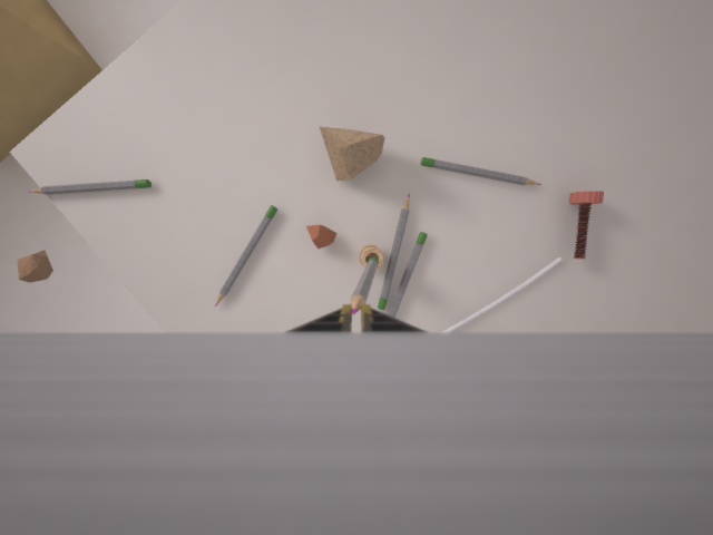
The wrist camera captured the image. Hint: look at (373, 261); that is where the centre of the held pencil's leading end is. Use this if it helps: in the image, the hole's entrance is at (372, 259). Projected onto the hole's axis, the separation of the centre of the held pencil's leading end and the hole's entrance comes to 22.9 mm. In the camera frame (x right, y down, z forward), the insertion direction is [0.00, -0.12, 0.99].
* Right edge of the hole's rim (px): (379, 259)
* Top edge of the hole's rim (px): (372, 252)
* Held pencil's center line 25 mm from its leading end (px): (371, 267)
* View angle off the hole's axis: 6°
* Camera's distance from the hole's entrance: 29.5 cm
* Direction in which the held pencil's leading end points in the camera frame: [0.13, -0.20, 0.97]
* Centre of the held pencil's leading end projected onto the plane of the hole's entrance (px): (372, 259)

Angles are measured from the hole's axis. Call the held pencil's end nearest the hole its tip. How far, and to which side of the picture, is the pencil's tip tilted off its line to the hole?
7° to the right

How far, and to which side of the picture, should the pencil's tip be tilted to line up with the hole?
7° to the left

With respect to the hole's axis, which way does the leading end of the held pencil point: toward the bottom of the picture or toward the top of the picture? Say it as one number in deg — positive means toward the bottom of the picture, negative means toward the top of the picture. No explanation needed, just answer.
-5

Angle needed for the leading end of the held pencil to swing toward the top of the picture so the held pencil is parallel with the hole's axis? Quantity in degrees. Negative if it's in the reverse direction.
-5
